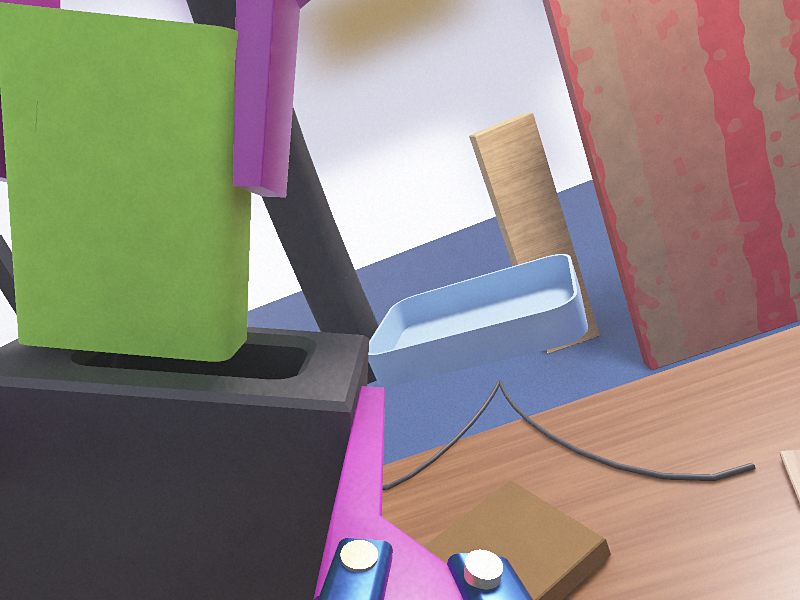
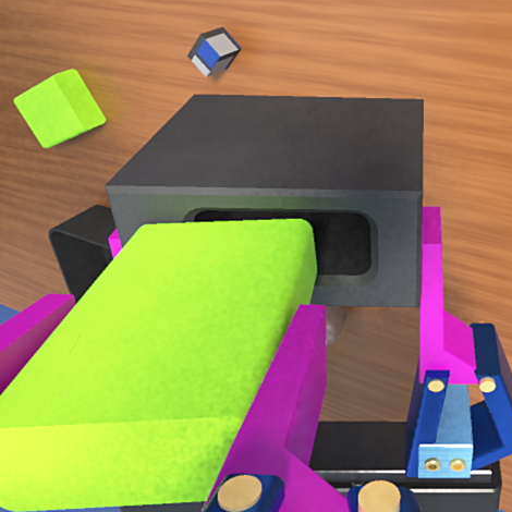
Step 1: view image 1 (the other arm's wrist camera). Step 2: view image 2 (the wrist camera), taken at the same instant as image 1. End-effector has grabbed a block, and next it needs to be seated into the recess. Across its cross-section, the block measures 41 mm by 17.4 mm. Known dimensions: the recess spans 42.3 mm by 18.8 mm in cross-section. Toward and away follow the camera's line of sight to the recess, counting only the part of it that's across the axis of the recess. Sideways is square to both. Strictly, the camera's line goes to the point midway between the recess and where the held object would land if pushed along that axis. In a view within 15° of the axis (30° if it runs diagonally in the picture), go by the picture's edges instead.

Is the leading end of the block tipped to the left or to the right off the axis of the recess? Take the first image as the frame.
left

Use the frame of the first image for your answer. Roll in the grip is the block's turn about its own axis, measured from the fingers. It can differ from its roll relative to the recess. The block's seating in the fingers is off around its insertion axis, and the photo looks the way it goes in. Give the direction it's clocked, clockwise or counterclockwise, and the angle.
counterclockwise, 3°

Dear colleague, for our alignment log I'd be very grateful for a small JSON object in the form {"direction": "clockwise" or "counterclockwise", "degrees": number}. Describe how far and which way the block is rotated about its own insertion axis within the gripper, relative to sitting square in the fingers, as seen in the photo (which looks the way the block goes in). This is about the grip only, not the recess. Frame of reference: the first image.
{"direction": "counterclockwise", "degrees": 3}

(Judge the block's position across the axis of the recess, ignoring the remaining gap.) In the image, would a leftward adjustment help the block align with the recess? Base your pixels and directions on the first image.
No

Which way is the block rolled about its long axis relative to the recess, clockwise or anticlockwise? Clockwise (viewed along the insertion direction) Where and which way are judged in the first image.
anticlockwise

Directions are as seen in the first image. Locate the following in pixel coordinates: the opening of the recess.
[201, 349]

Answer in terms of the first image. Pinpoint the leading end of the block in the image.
[140, 339]

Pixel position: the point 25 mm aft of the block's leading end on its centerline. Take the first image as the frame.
[138, 218]

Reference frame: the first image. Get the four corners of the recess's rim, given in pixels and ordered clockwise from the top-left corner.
[73, 360], [124, 326], [311, 340], [291, 376]

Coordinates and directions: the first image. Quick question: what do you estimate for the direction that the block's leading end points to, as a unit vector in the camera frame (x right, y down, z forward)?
[-0.10, 0.97, 0.23]

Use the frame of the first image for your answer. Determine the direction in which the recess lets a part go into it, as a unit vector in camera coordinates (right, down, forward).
[-0.06, 0.95, 0.30]

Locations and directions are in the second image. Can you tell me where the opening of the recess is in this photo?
[282, 248]

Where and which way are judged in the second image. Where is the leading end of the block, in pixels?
[229, 253]

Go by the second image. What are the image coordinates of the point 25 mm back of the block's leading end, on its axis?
[196, 318]

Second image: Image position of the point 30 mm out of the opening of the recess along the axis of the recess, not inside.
[250, 336]

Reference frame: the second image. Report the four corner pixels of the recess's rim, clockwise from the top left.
[187, 214], [369, 217], [371, 280], [201, 278]

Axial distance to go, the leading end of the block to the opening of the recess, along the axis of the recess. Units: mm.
1.4 mm

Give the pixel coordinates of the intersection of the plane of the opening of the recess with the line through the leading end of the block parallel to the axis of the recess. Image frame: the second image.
[231, 249]

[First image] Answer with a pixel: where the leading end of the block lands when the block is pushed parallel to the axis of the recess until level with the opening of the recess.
[140, 346]

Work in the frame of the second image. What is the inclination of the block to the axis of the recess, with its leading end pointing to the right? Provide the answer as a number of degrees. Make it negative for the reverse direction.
0
